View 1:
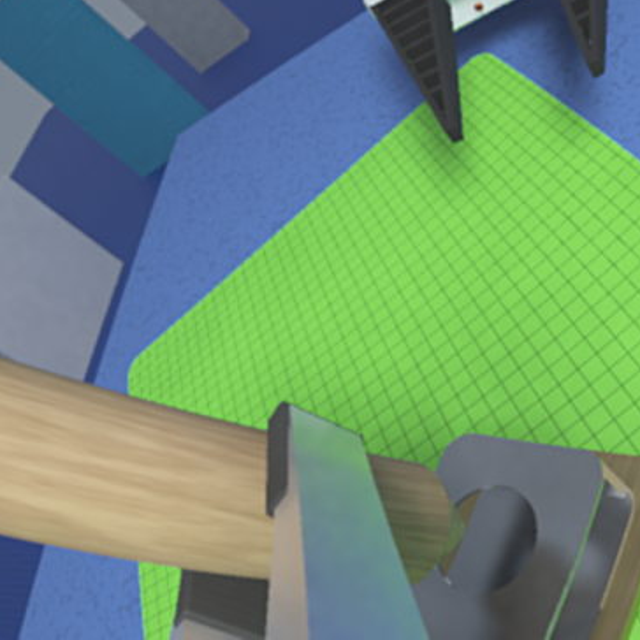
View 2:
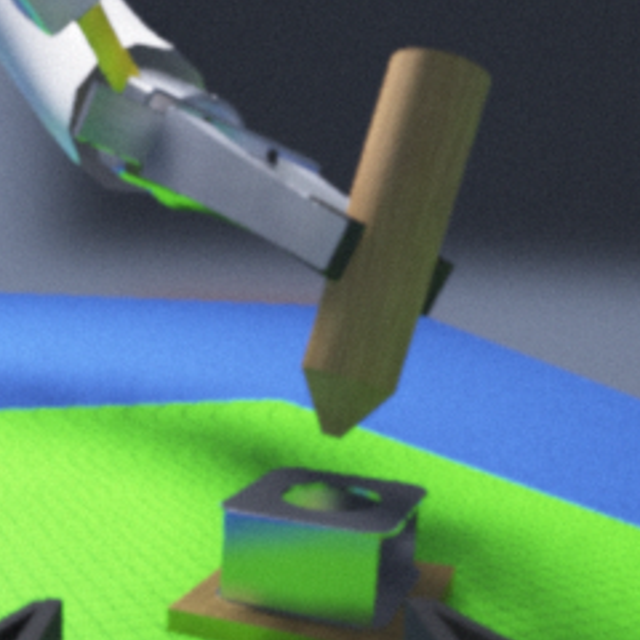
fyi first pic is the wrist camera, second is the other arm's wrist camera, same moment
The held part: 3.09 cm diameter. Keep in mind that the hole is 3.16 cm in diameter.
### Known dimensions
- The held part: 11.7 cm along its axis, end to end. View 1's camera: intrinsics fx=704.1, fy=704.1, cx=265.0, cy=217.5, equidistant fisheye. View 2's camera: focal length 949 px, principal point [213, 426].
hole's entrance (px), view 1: [485, 538]
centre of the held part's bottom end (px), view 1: [455, 530]
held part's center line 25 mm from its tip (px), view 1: [381, 522]
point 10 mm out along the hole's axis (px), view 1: [468, 529]
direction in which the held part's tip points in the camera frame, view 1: [0.84, 0.34, 0.42]
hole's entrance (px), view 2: [331, 497]
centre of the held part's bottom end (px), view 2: [330, 437]
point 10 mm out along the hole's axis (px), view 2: [333, 466]
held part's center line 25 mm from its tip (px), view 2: [353, 360]
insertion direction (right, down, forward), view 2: [-0.04, 0.98, 0.20]
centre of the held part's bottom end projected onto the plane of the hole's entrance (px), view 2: [326, 494]
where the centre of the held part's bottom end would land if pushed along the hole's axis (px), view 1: [488, 548]

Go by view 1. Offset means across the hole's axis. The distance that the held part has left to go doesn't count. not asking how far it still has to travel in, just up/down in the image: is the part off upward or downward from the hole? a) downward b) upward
a

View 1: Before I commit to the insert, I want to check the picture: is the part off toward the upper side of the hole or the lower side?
It's off toward the lower side in the picture.

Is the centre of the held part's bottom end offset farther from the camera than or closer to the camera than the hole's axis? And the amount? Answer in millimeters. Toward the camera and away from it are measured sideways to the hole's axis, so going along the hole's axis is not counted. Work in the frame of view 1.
3 mm closer

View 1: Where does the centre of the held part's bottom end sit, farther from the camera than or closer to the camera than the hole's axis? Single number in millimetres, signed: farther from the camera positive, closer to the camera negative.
-3

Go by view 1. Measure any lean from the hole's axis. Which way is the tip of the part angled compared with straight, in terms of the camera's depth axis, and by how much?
Toward the camera, 7°

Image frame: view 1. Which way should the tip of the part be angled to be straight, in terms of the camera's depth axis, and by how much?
Away from the camera, 7°

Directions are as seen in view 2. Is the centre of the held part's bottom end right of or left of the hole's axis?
left
